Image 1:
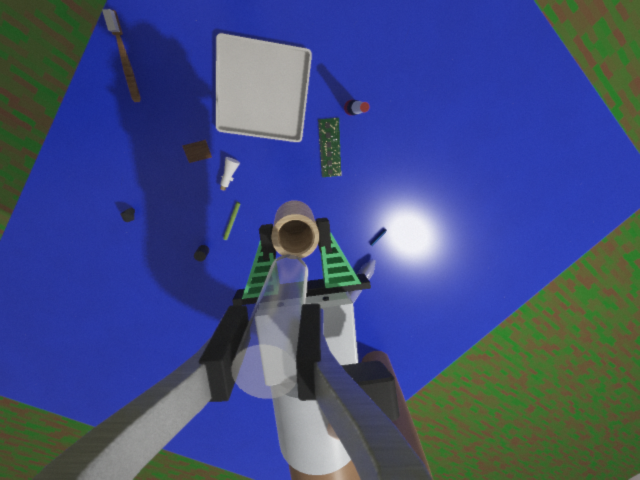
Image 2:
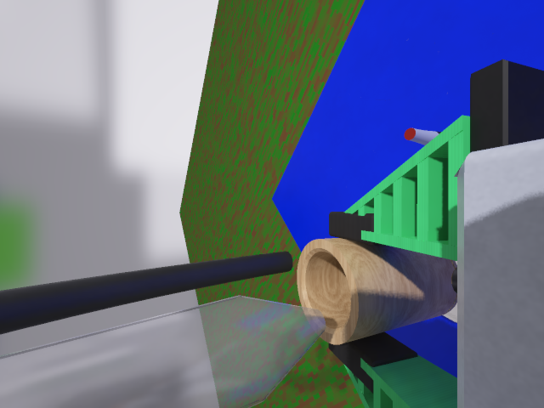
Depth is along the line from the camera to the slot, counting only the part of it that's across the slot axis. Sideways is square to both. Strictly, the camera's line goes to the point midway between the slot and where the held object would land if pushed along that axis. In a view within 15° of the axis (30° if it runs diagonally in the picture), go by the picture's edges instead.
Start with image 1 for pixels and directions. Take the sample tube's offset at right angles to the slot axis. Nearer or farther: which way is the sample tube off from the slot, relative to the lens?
Farther
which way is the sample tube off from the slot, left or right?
left
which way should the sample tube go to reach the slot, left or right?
right
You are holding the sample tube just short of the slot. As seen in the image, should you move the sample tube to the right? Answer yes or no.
Yes
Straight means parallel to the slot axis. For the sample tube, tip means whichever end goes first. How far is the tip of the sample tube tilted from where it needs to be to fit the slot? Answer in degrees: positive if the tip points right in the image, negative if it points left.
+5.9°
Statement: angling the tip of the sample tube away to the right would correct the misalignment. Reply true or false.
false
